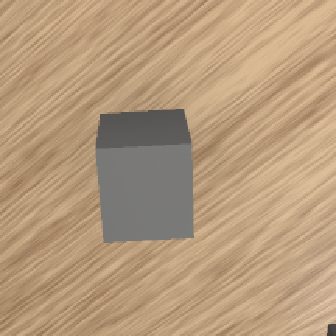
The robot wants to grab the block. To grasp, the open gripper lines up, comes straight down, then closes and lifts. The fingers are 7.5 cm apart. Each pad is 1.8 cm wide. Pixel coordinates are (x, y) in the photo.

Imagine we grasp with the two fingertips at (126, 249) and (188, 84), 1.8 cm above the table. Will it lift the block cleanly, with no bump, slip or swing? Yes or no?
Yes
